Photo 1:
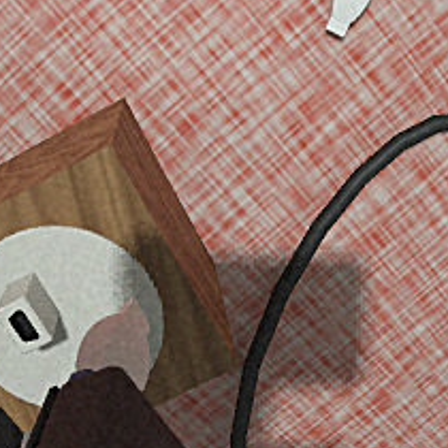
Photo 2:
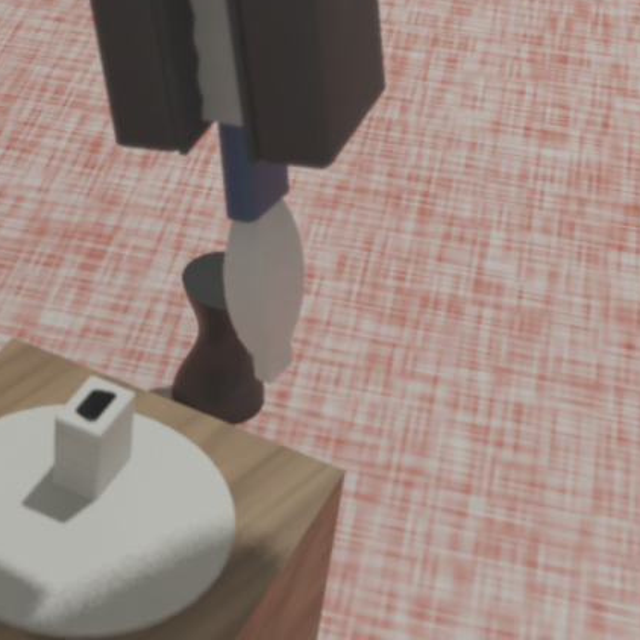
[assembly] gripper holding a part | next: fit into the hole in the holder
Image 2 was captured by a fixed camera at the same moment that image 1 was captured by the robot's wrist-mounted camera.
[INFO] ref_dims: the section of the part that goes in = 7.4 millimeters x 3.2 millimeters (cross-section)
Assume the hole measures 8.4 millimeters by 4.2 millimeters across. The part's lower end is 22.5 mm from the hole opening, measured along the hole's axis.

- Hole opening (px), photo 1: (23, 327)
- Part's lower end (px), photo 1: (136, 314)
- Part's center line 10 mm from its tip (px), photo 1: (124, 340)
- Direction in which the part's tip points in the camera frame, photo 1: [0.04, -0.29, 0.96]
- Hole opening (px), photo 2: (95, 404)
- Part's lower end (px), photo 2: (273, 371)
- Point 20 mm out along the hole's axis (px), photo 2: (98, 314)
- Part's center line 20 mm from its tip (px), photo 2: (263, 259)
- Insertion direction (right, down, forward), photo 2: [-0.01, 0.79, 0.62]
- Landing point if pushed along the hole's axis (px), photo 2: (260, 473)
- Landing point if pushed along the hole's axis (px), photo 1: (137, 271)
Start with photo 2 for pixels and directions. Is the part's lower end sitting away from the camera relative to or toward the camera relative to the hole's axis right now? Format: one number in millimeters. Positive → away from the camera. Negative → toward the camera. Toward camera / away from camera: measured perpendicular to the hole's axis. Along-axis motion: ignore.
-13.3
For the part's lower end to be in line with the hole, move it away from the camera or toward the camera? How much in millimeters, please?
Away, 13.3 mm
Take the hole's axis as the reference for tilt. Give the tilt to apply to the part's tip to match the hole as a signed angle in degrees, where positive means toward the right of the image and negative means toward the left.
-9.5°
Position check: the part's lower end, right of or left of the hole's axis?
Right
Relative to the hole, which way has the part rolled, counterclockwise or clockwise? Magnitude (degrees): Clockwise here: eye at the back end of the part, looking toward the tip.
Clockwise, 4.4 degrees
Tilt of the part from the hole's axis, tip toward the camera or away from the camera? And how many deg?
Toward, 8.0 degrees
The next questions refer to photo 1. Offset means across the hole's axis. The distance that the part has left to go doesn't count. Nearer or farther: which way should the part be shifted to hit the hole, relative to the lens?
Farther
